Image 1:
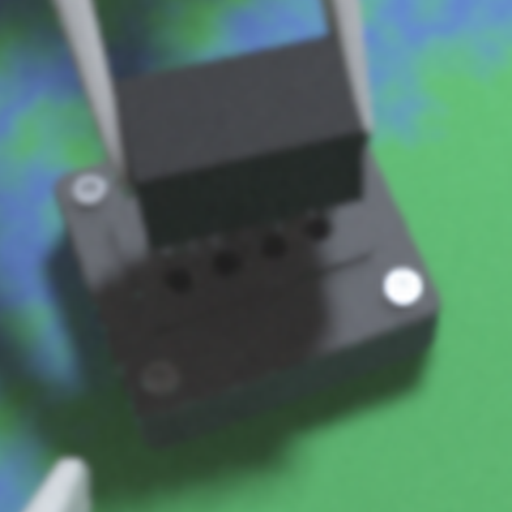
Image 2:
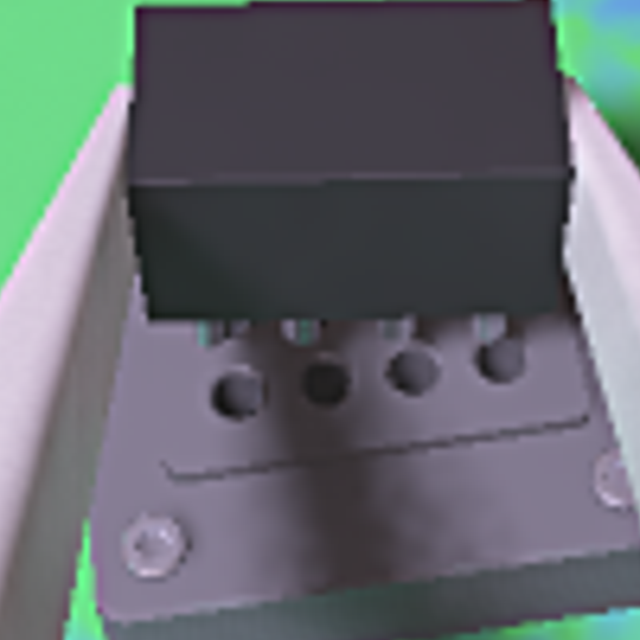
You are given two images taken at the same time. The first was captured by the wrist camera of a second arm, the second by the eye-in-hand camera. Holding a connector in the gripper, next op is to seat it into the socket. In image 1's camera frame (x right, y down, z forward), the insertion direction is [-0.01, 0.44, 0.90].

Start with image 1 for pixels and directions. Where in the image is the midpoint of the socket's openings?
(240, 232)
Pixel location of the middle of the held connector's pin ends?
(246, 206)
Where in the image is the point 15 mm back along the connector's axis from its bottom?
(241, 158)
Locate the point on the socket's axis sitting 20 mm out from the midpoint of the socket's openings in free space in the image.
(234, 171)
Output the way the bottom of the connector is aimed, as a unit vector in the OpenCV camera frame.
[-0.01, 0.44, 0.90]
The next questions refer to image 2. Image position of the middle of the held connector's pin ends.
(348, 287)
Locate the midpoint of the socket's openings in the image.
(362, 334)
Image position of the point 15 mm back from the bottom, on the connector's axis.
(347, 192)
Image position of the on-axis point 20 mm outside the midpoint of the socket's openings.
(363, 215)
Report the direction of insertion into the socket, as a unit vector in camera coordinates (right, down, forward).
[0.02, 0.68, 0.73]
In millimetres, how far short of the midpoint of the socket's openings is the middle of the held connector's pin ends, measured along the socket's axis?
8.3 mm
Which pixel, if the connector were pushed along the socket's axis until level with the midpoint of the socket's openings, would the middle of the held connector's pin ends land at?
(348, 334)
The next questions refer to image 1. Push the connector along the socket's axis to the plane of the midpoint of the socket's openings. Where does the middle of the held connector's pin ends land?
(248, 231)
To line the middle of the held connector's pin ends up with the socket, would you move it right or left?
Left
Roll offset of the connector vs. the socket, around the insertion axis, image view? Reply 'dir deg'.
cw 7
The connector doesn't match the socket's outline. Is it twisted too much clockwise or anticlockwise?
clockwise
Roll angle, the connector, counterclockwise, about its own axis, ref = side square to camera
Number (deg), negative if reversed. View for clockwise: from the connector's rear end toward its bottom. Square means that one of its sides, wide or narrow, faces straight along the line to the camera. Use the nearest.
+9
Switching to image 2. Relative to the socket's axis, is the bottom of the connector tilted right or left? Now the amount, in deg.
0°
